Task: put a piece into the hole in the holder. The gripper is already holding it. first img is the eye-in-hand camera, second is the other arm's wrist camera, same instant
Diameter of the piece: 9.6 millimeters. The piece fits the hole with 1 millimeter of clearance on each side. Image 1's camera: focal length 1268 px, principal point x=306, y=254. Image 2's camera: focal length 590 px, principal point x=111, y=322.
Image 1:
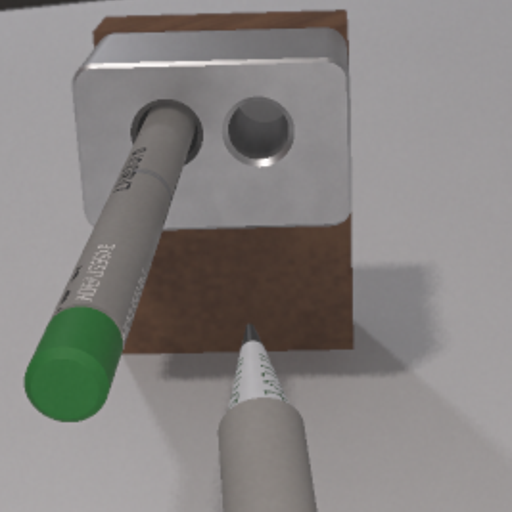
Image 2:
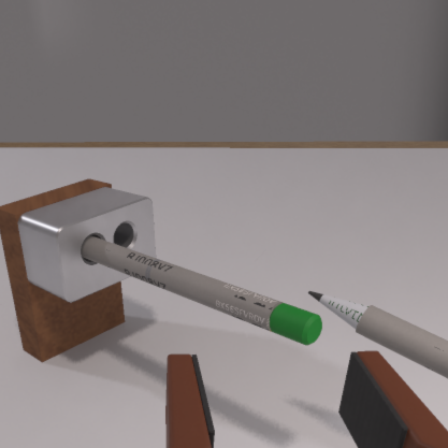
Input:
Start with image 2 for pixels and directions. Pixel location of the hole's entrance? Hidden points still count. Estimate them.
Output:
x=125, y=236

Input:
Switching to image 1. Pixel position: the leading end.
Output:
x=249, y=326

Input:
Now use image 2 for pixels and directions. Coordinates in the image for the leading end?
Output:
x=308, y=292

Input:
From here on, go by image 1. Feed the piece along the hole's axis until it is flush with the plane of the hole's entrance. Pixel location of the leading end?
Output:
x=273, y=131

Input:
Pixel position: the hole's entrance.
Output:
x=258, y=132

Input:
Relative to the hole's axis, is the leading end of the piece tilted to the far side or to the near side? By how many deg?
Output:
Near side, 12 degrees

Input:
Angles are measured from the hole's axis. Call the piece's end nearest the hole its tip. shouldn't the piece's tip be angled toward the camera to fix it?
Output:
no

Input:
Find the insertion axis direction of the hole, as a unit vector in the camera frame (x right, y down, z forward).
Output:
[0.01, -0.36, 0.93]

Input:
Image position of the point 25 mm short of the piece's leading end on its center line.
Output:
x=265, y=467

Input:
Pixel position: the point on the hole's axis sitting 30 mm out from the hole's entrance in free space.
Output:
x=250, y=181

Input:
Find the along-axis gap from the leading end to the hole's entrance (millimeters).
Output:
88.7 mm

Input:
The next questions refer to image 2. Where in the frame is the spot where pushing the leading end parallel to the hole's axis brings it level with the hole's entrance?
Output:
x=130, y=234

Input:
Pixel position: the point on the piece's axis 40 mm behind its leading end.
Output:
x=431, y=351

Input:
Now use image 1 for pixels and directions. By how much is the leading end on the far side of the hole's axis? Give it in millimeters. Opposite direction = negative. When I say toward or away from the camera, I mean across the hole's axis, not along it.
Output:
-0.5

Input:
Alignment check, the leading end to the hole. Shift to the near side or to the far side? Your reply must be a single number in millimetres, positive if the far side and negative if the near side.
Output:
+0.5

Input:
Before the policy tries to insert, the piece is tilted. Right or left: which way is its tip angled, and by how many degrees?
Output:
Left, 8 degrees

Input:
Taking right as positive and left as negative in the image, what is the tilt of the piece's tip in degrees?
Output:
-8°

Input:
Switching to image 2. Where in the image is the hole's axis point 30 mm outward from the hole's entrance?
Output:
x=175, y=253

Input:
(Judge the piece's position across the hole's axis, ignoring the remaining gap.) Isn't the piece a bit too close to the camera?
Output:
No

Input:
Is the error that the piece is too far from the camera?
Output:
Yes
